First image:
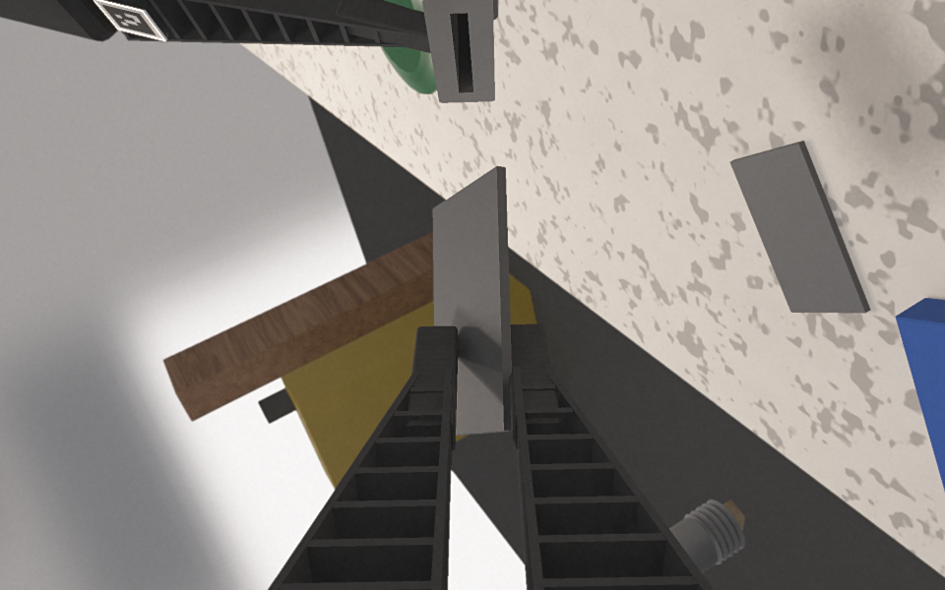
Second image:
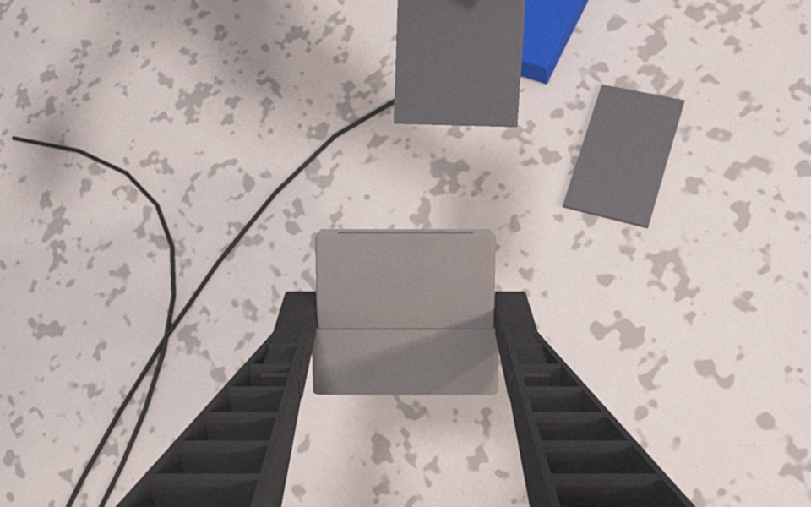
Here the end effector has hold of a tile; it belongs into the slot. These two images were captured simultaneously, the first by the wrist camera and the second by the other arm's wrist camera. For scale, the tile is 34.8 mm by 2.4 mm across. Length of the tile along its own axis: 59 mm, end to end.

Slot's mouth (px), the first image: (462, 56)
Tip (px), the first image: (466, 188)
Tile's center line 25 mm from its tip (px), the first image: (468, 289)
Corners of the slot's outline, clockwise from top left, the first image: (449, 13), (467, 12), (473, 92), (458, 92)
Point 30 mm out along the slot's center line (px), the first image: (464, 175)
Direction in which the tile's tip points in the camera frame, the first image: [-0.02, -0.98, 0.19]
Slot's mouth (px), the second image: (405, 232)
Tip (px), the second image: (453, 125)
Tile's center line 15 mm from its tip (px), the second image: (455, 66)
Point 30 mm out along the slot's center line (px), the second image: (405, 119)
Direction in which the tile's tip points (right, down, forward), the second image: [-0.04, 0.99, 0.17]
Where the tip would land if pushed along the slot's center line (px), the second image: (451, 232)
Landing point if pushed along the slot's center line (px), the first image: (464, 82)

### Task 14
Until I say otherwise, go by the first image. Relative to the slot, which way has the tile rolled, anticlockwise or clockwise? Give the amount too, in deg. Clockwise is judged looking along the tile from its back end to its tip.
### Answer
29 deg clockwise

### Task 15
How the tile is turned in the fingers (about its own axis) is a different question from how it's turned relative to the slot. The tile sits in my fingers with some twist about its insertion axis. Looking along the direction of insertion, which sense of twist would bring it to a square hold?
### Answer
Counterclockwise

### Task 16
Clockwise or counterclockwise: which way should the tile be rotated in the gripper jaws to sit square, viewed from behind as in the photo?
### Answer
Counterclockwise

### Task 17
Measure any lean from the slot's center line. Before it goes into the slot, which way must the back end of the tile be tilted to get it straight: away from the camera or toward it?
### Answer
The back end must be tilted 2° toward the camera.

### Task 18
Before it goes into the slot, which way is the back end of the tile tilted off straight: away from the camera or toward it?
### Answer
The back end is tilted 2° away from the camera.

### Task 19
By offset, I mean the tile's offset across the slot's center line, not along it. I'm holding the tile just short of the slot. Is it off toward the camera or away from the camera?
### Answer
It's off away from the camera.

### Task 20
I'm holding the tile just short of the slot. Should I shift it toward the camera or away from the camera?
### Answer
I should shift it toward the camera.

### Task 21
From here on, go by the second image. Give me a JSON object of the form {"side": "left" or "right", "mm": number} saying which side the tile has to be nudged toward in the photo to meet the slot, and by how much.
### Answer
{"side": "left", "mm": 12.5}

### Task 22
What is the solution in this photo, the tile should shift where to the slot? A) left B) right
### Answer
A

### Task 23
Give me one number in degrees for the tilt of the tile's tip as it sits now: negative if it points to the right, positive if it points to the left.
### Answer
+2°

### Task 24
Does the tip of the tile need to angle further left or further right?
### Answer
Further right
